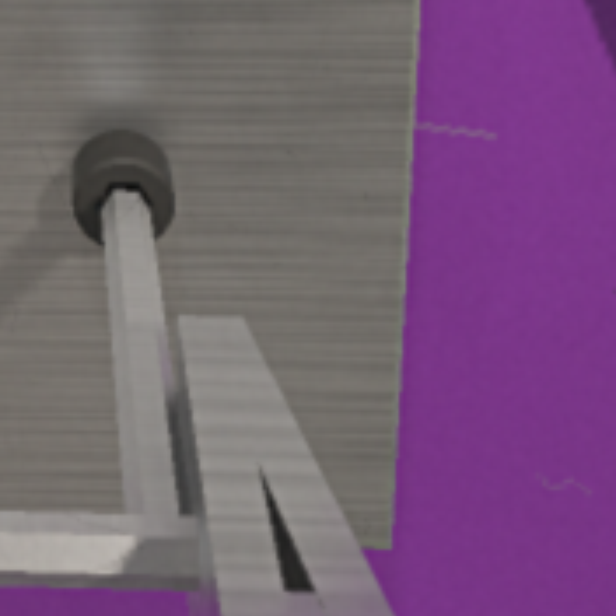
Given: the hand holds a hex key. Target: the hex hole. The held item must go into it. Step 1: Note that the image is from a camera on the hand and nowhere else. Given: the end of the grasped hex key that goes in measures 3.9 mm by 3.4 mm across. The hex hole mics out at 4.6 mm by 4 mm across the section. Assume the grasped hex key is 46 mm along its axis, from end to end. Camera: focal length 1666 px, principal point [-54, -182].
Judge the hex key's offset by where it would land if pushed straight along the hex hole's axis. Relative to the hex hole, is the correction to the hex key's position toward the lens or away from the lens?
Away from the lens
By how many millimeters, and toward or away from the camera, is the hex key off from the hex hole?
1 mm toward the camera.
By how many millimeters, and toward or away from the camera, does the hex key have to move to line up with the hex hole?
1 mm away from the camera.
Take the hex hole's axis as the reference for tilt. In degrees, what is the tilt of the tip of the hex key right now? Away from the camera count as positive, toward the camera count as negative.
+2.5°
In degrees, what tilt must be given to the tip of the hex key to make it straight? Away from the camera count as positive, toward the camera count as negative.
-2.5°
